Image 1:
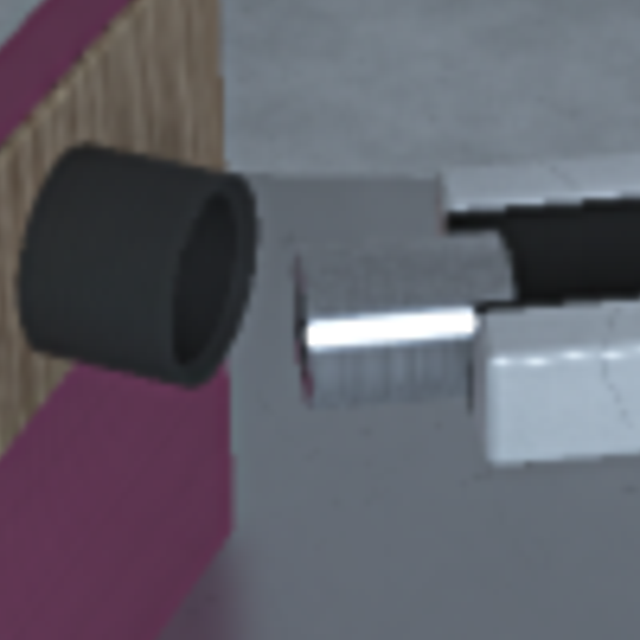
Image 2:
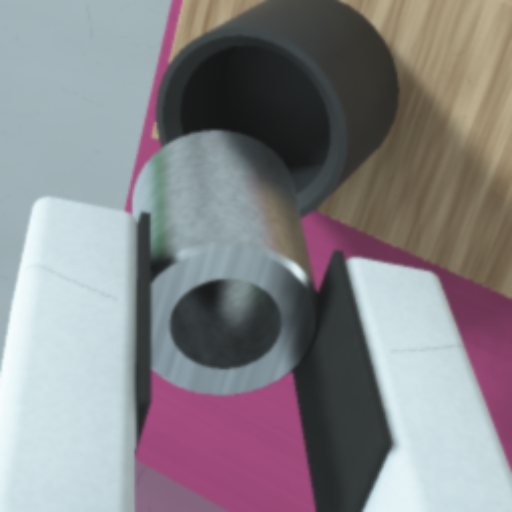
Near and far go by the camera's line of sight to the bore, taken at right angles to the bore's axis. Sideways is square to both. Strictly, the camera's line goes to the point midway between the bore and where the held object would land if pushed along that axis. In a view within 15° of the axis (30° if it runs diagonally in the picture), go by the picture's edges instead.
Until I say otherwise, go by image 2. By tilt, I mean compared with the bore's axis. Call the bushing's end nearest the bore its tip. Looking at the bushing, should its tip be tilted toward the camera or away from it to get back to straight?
toward

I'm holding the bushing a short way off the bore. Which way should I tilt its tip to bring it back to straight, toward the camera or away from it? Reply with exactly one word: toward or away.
toward

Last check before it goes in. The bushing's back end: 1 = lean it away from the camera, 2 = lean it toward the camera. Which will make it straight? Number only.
1

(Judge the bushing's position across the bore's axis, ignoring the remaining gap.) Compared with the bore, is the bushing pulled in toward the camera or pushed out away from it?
Pushed out

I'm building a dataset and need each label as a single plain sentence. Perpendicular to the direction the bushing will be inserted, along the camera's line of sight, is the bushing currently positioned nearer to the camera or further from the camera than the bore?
It is positioned further from the camera.

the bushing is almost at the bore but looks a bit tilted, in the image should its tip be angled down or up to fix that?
its tip should be angled down.

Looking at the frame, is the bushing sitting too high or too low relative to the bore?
Too low

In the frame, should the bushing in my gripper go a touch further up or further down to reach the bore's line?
up

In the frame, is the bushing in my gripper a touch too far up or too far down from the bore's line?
down
